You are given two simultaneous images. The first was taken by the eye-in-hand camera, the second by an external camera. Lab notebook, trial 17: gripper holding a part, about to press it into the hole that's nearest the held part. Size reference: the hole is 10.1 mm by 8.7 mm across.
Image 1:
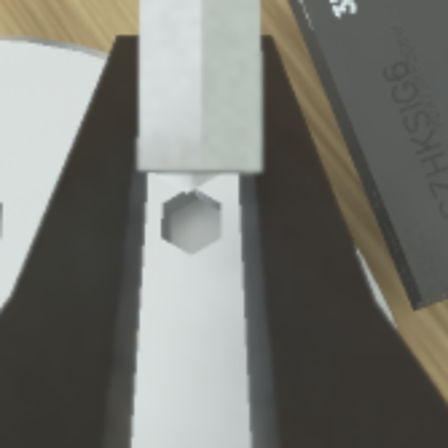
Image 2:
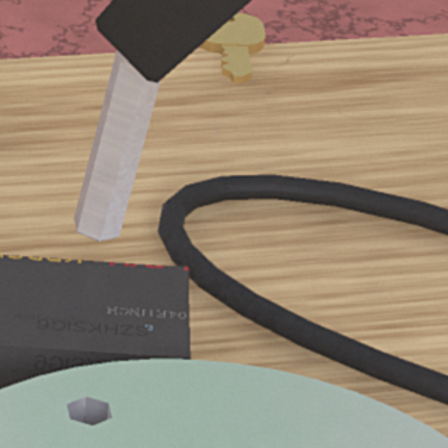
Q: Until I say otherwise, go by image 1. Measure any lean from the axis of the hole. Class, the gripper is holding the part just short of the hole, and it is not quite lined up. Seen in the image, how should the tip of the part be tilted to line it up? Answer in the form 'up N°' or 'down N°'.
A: down 8°

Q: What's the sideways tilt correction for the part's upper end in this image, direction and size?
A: Left, 6°

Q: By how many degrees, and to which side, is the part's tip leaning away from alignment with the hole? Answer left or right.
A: 6 degrees, left

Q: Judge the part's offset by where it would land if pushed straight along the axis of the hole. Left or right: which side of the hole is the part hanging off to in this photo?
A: right

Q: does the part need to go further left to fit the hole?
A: yes

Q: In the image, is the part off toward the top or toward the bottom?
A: Top

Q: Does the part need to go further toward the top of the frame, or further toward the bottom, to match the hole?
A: Further toward the bottom

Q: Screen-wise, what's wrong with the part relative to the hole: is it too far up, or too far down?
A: It's too far up on the screen.
